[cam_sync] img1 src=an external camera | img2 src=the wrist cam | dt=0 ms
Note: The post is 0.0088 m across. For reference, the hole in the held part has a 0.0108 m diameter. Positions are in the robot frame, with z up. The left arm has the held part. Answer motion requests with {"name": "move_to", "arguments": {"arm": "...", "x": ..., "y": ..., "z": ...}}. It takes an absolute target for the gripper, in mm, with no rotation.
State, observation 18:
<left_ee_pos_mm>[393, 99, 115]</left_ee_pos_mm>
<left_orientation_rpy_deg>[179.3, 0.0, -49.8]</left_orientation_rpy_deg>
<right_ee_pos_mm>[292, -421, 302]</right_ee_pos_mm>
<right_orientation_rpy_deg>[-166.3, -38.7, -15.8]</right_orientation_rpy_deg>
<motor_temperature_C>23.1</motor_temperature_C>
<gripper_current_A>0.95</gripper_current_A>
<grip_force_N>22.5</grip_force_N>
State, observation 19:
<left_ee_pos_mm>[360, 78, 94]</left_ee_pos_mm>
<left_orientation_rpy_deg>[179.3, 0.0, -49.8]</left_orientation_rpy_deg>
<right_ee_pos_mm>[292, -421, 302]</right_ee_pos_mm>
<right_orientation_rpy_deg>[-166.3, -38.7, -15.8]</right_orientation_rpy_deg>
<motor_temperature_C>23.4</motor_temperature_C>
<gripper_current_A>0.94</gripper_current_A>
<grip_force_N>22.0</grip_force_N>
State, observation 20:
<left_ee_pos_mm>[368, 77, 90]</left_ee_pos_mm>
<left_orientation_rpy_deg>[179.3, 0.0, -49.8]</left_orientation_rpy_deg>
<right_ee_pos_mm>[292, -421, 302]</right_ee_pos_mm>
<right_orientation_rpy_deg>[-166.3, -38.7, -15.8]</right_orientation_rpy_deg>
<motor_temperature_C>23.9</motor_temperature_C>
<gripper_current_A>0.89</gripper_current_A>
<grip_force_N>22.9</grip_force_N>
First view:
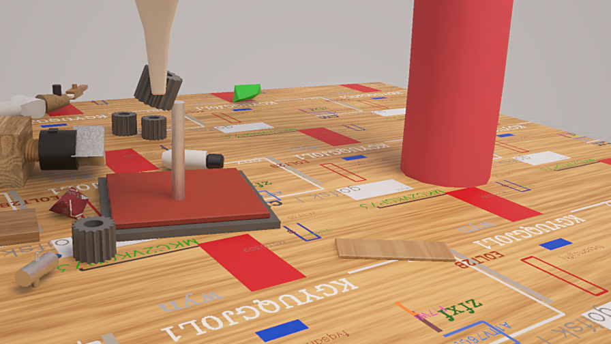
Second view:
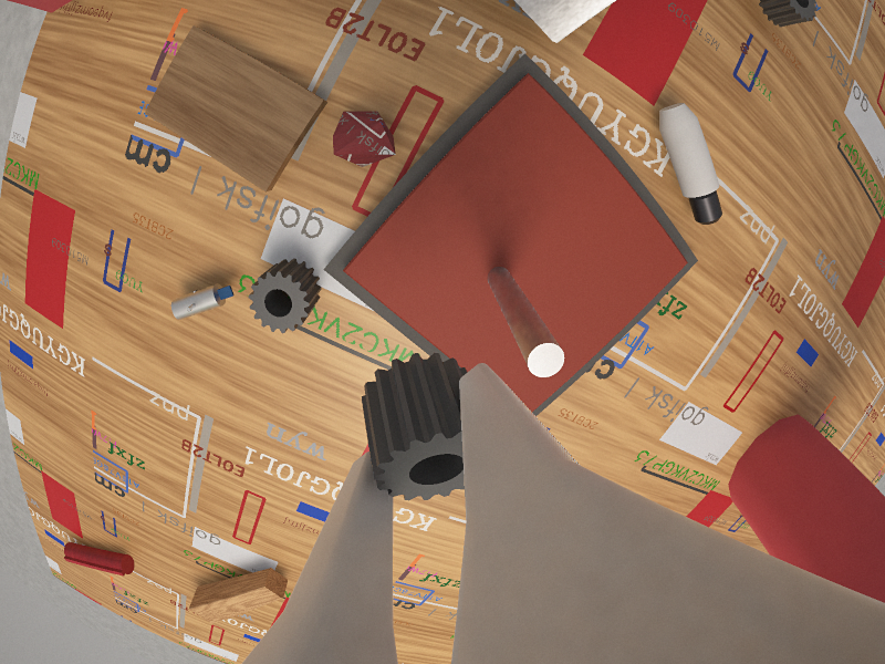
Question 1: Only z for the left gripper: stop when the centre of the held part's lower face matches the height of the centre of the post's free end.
{"name": "move_to", "arguments": {"arm": "left", "x": 368, "y": 77, "z": 85}}

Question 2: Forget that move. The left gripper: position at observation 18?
[393, 99, 115]

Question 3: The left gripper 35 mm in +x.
{"name": "move_to", "arguments": {"arm": "left", "x": 403, "y": 77, "z": 90}}
